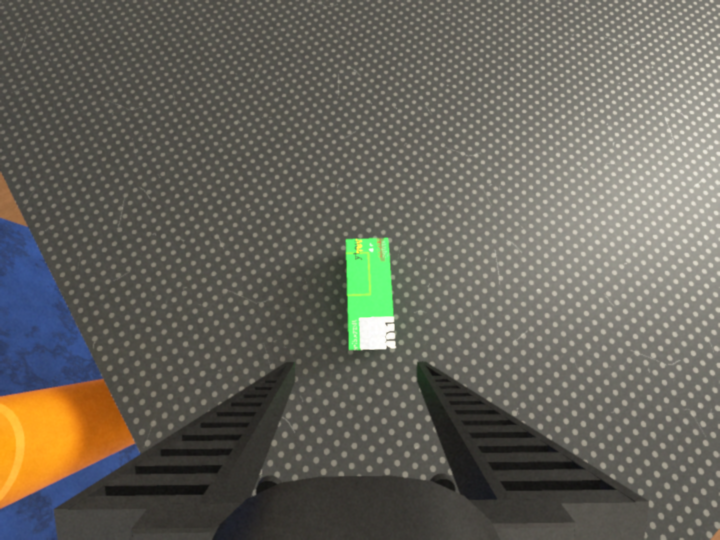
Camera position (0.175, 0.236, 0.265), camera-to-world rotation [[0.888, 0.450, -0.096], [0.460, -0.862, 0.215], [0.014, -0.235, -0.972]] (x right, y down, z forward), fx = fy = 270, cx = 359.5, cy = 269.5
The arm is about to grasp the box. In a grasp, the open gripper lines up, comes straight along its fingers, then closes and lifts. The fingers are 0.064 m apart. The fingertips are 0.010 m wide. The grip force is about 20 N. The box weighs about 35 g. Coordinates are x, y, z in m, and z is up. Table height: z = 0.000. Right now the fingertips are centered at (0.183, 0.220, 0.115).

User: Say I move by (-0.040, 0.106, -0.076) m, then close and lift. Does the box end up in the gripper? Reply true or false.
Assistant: false
